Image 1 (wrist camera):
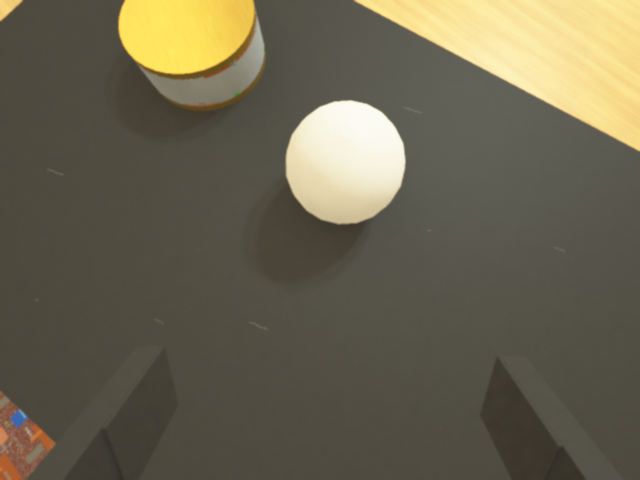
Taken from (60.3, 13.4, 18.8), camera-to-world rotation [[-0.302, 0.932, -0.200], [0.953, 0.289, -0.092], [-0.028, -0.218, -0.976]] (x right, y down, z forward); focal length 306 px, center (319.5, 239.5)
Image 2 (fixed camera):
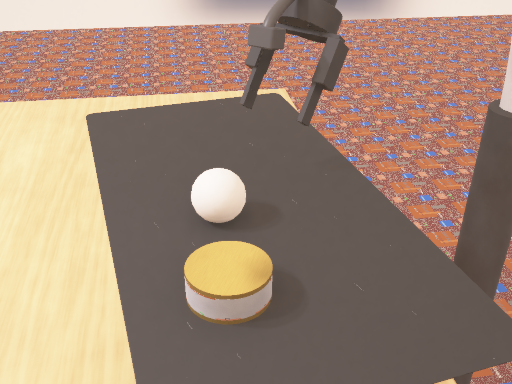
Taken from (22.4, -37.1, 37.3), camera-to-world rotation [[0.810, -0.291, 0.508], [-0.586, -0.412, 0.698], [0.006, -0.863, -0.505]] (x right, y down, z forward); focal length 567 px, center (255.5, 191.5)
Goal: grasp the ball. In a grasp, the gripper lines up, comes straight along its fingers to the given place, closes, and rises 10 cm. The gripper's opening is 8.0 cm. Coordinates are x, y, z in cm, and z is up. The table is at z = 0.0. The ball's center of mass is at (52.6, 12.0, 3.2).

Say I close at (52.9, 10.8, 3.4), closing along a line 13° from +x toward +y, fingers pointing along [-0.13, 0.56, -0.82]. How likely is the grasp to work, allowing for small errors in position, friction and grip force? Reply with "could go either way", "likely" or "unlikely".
likely

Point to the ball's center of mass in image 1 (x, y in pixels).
(344, 165)
